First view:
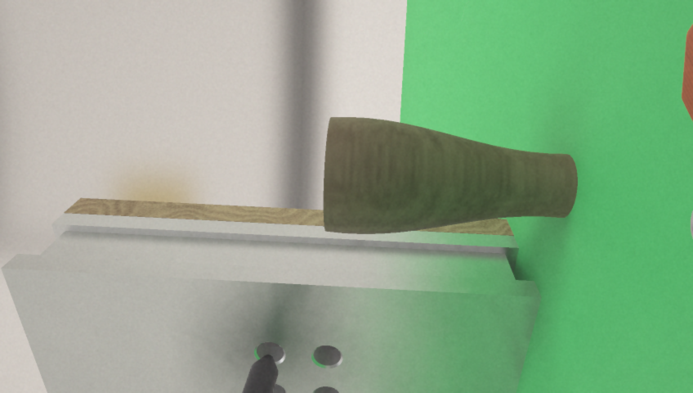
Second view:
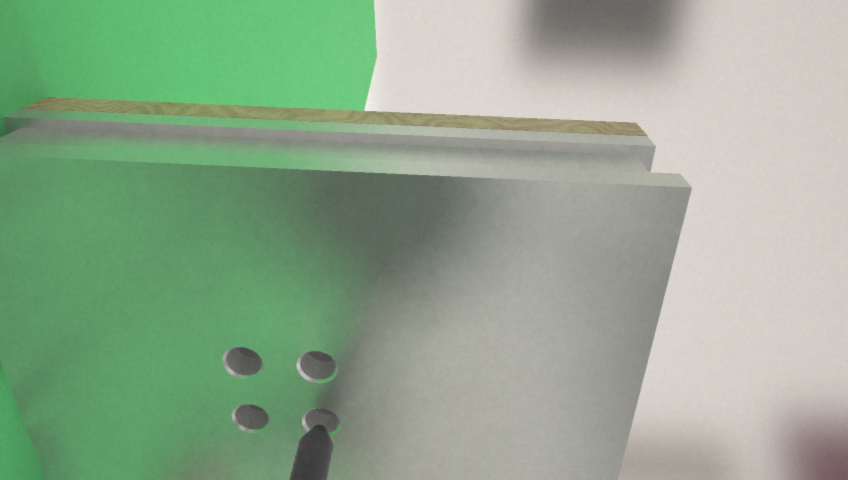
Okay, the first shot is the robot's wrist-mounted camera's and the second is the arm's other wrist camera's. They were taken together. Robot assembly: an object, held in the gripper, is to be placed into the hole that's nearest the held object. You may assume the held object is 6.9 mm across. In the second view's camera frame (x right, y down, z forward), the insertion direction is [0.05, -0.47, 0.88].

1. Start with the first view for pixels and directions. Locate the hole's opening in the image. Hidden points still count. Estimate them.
(269, 353)

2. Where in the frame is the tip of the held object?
(268, 358)

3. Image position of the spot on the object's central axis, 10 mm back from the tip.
(258, 389)

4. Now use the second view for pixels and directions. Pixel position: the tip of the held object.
(319, 429)

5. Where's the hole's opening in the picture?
(321, 422)

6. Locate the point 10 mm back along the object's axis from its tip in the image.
(310, 468)

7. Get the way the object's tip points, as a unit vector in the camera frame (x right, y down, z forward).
[0.01, -0.49, 0.87]

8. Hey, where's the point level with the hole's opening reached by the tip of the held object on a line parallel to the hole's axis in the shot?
(321, 423)

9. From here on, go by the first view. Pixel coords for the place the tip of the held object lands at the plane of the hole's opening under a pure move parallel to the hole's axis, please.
(269, 353)

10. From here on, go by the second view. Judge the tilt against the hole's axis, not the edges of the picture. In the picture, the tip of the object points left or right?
left

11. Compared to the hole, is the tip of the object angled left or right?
Left.

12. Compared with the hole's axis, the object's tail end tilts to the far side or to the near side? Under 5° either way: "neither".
neither

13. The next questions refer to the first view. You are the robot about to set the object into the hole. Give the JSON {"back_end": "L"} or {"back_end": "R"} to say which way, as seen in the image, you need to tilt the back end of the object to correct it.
{"back_end": "R"}

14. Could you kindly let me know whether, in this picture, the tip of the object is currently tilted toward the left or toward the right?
The tip is tilted toward the right.
